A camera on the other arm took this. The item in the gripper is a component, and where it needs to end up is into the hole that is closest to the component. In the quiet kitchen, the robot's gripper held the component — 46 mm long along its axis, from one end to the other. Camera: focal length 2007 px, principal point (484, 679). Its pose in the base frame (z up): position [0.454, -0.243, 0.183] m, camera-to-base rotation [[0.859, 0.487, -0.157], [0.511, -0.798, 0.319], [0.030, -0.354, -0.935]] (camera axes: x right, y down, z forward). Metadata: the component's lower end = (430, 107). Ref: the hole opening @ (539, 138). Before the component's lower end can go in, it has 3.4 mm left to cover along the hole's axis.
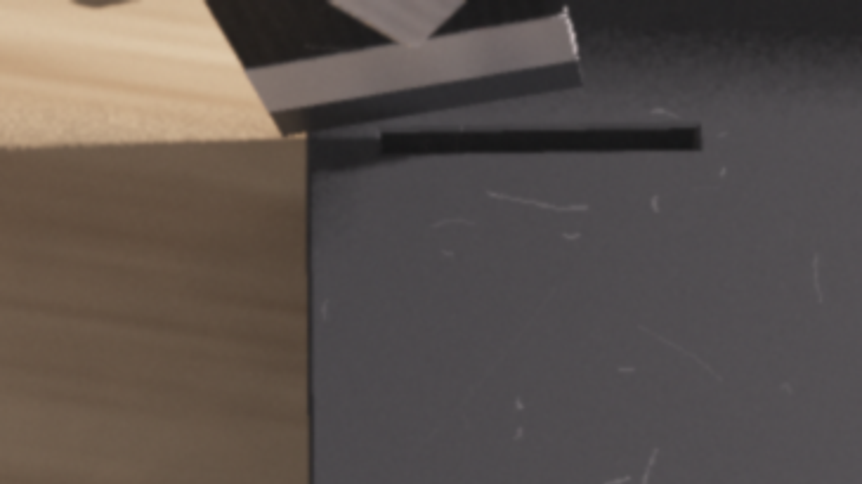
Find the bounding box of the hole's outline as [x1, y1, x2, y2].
[380, 125, 698, 152]
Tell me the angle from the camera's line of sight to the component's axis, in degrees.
28°
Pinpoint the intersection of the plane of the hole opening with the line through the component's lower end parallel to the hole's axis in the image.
(430, 137)
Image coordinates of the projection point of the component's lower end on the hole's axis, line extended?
(542, 109)
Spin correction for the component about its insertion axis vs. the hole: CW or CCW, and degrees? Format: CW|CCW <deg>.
CW 3
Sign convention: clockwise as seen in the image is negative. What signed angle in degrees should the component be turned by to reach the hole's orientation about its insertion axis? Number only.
-3
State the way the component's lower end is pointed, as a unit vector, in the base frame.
[0.06, 0.26, -0.96]
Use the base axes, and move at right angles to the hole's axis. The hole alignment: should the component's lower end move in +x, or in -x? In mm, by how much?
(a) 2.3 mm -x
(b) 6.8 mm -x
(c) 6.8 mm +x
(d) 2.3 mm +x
c
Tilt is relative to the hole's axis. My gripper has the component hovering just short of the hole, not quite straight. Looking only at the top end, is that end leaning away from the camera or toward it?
Toward the camera.
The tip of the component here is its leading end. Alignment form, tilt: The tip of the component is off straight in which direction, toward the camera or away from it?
The tip is off straight by 11° away from the camera.
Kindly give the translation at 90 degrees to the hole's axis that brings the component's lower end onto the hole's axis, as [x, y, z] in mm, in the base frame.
[6.8, 4.0, 0.0]
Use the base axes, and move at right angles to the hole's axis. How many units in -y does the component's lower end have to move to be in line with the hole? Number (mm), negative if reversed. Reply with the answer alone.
-4.0
